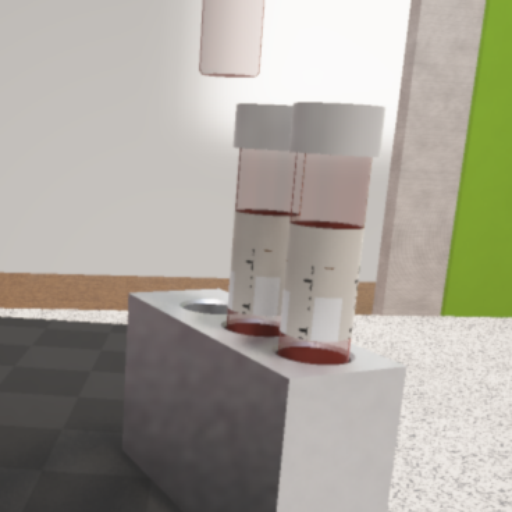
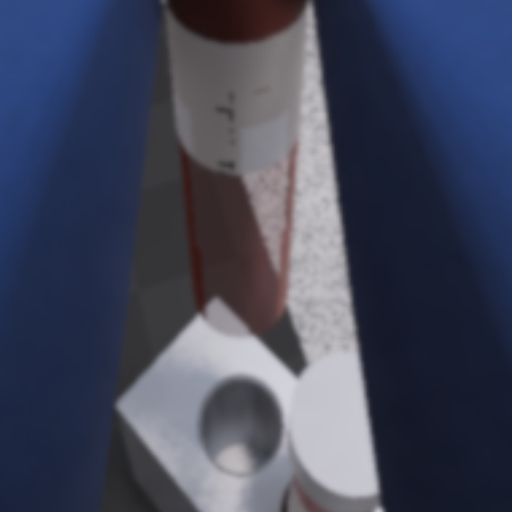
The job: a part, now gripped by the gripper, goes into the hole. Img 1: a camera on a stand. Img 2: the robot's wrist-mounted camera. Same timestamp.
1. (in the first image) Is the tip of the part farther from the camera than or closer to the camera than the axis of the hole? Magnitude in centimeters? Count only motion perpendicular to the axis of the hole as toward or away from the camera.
0.00 cm
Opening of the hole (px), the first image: (212, 306)
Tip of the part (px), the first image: (229, 75)
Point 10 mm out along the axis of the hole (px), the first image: (215, 273)
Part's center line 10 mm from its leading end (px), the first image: (231, 37)
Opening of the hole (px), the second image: (241, 422)
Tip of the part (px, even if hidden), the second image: (241, 288)
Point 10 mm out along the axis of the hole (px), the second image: (241, 406)
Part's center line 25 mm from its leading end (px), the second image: (240, 216)
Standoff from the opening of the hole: 6.58 cm
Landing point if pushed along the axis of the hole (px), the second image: (241, 422)
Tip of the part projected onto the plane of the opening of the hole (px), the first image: (213, 306)
